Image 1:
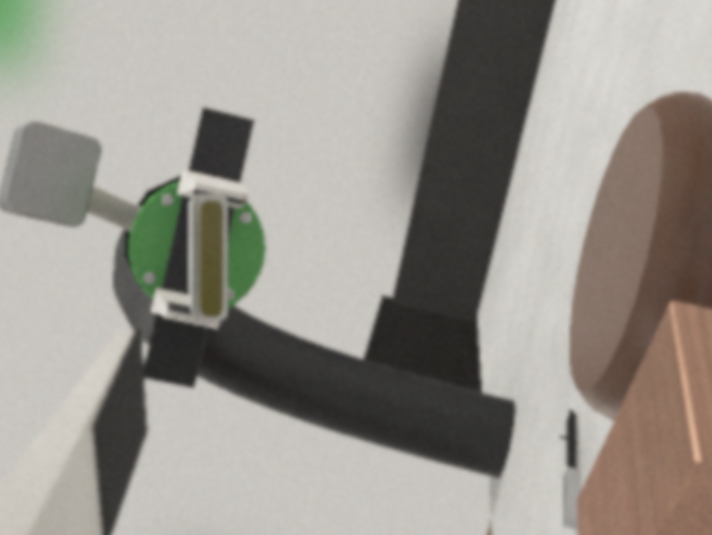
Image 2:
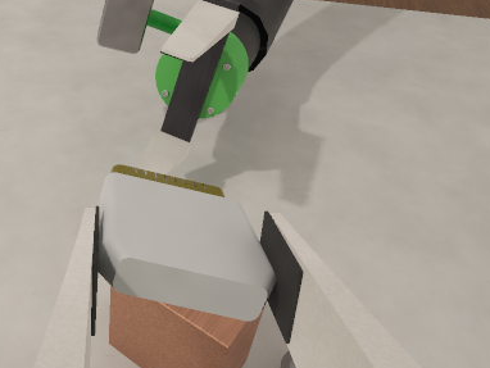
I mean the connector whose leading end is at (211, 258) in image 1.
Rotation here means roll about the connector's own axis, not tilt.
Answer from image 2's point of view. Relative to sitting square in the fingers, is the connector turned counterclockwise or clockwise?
Clockwise
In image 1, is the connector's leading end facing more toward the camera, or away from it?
Toward
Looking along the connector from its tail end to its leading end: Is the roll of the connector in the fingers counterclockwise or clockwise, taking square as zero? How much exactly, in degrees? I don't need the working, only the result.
Clockwise, 12.7°
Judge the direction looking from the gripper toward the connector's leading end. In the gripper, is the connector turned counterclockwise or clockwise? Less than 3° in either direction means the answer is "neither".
Clockwise
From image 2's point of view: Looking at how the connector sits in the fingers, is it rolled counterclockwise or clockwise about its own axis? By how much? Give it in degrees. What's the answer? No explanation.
Clockwise, 12.7°
